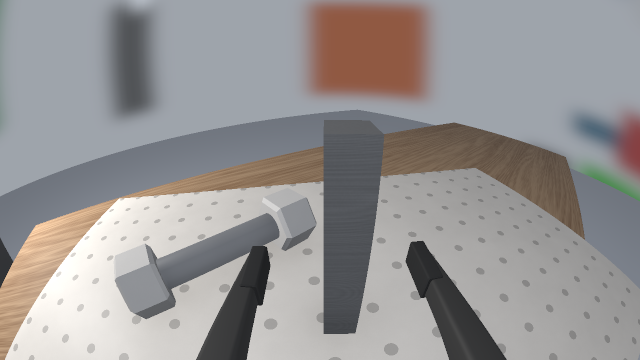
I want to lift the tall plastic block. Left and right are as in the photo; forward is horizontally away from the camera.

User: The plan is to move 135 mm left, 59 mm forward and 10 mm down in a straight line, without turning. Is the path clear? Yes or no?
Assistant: No
